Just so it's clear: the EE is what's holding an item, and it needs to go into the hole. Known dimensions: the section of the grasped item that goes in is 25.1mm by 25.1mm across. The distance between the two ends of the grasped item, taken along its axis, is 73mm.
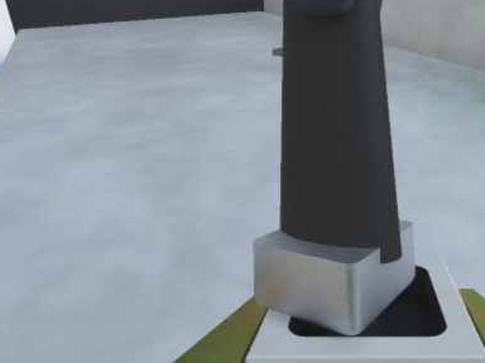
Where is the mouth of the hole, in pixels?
[367, 294]
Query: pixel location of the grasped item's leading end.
[338, 290]
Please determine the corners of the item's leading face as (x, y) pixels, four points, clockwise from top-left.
[254, 303], [327, 259], [414, 279], [355, 337]
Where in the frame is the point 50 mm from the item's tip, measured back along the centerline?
[330, 52]
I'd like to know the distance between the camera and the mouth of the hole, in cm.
9.1 cm
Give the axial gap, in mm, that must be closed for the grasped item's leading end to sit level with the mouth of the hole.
0.7 mm
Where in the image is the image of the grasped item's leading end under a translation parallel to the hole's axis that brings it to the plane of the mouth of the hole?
[338, 294]
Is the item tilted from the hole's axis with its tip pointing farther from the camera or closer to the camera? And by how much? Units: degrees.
Closer, 0.6 degrees
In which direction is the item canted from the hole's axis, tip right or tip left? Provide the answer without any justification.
Right
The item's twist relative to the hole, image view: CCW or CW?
CW
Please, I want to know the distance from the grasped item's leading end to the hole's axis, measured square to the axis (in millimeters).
6.0 mm
